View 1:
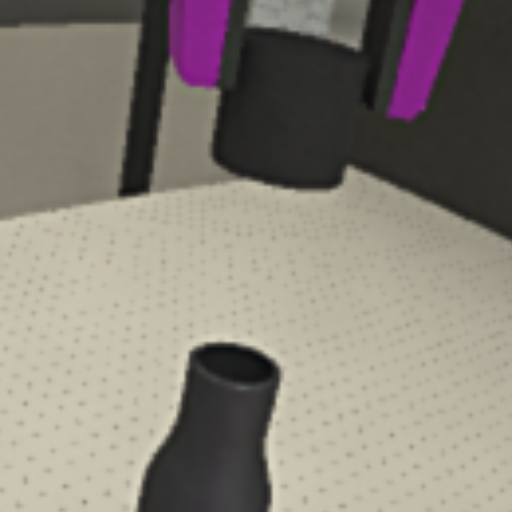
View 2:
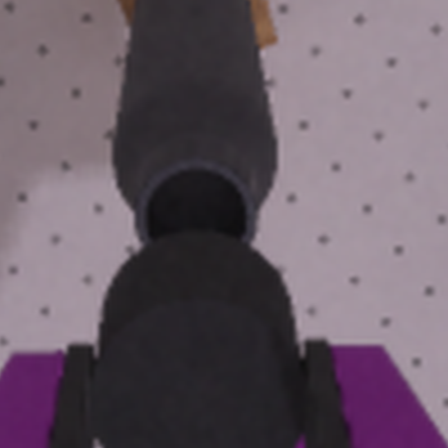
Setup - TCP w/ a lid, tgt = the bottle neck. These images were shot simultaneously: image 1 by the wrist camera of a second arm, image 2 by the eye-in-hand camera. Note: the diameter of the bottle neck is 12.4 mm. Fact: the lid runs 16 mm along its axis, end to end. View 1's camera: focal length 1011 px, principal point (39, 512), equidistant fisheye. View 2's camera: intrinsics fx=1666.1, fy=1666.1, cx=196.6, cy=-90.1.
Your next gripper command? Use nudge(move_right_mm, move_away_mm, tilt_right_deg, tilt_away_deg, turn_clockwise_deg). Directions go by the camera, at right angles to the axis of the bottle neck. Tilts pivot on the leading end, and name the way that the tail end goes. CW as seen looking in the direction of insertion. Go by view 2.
nudge(0.1, 0.0, 0, 0, 0)

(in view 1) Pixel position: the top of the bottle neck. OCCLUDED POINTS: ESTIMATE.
(235, 363)

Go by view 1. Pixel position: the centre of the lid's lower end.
(276, 167)

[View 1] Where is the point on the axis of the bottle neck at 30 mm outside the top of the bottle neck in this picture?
(281, 143)

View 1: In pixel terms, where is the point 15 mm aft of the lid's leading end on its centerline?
(299, 46)

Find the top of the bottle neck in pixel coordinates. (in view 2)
(196, 218)

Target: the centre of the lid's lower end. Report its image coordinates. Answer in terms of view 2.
(197, 322)

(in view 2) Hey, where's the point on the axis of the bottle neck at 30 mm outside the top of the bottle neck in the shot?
(198, 337)

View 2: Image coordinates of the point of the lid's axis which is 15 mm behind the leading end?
(198, 399)

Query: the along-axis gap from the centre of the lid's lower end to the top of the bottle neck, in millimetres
26.9 mm

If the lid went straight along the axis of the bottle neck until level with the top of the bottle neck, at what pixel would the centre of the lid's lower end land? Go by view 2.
(195, 217)

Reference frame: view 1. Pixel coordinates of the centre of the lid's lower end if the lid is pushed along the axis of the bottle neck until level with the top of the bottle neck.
(235, 363)
